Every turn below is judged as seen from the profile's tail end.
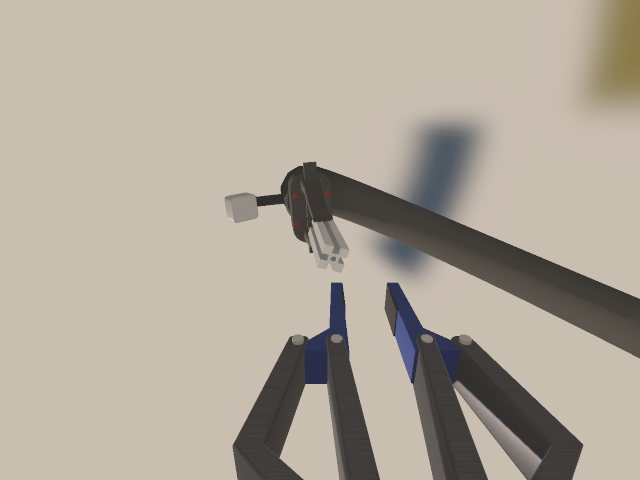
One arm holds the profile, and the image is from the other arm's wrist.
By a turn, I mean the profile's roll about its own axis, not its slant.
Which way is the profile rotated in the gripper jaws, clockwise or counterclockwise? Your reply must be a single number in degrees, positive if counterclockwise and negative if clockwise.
20
